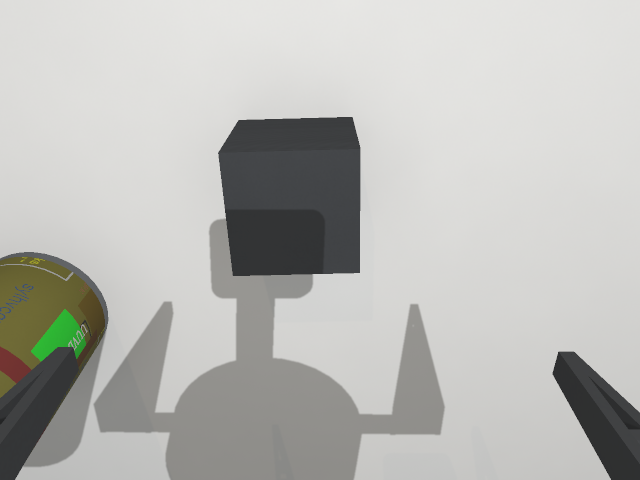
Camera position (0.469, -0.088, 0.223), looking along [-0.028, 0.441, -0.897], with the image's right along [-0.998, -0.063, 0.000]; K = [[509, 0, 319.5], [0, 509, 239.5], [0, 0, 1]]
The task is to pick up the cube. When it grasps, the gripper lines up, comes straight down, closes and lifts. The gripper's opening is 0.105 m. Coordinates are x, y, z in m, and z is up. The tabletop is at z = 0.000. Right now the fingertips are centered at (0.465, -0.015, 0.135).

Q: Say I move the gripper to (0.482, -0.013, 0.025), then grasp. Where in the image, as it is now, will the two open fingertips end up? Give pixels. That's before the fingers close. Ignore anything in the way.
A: (148, 188) and (402, 191)

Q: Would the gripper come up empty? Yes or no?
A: No
